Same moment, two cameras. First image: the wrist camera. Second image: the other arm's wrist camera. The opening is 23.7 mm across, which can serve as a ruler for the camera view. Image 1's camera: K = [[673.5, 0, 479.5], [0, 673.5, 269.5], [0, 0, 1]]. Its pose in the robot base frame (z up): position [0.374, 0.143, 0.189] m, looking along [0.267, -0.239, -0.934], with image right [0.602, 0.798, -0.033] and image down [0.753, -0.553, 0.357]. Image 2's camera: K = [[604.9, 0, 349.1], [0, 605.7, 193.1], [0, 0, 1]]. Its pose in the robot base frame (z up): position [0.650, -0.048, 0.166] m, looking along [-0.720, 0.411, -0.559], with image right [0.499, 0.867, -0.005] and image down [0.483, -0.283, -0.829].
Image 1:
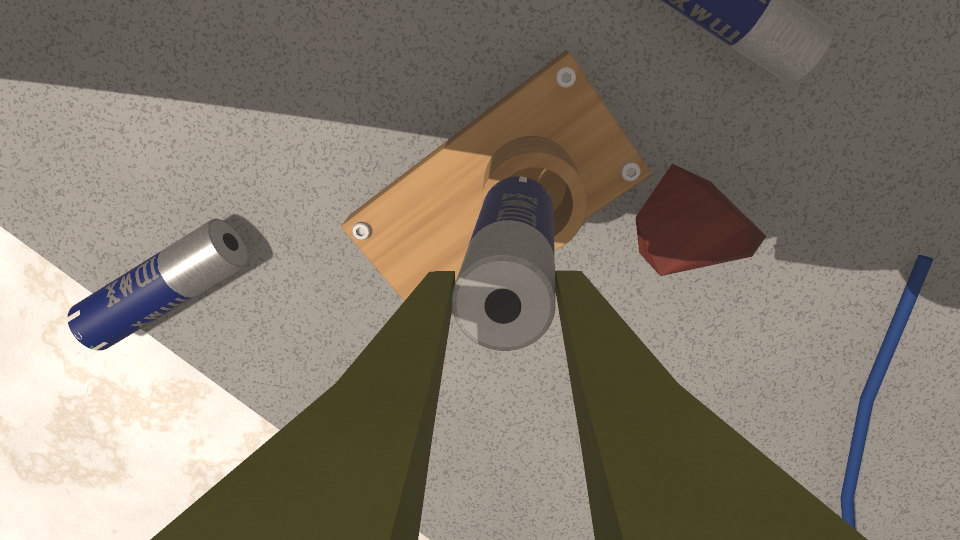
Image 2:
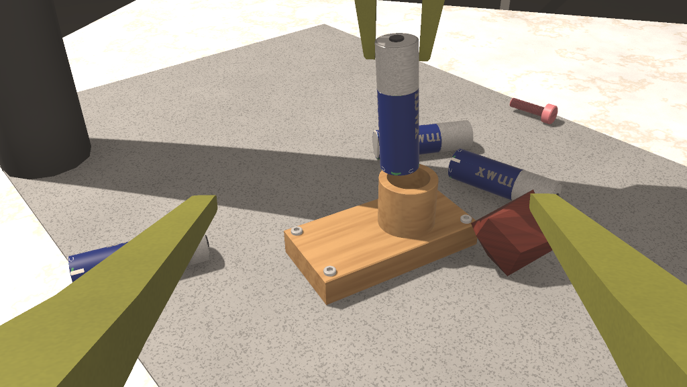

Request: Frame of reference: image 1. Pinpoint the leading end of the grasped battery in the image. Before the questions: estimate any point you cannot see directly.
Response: (517, 210)

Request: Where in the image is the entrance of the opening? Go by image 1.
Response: (534, 205)

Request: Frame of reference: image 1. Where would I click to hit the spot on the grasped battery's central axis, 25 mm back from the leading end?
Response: (513, 236)

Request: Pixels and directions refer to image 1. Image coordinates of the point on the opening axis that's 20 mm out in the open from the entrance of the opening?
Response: (537, 224)

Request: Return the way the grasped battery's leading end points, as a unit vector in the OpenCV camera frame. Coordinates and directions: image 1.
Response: [0.09, -0.35, 0.93]

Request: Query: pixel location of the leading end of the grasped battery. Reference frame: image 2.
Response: (399, 166)

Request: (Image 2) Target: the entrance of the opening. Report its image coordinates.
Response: (408, 177)

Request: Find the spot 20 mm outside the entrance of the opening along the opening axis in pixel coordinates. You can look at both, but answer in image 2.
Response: (410, 145)

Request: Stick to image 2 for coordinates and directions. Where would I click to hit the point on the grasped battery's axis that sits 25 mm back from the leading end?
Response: (398, 124)

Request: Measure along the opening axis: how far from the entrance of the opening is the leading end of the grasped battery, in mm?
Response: 7 mm

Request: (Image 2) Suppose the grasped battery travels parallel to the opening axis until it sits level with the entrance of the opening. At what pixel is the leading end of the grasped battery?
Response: (399, 176)

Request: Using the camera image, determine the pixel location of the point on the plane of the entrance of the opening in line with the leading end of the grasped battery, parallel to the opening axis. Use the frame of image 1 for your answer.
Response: (517, 204)

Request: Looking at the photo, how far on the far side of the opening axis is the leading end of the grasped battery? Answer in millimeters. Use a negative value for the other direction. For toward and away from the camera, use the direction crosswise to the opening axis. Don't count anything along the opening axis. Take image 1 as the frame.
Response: -1

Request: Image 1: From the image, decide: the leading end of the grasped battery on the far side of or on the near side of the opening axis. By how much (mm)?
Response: Near side, 1 mm

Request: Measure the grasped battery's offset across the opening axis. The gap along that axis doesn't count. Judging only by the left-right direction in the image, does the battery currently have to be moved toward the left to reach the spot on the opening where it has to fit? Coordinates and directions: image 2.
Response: No

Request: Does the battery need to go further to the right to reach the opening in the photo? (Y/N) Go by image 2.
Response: Y
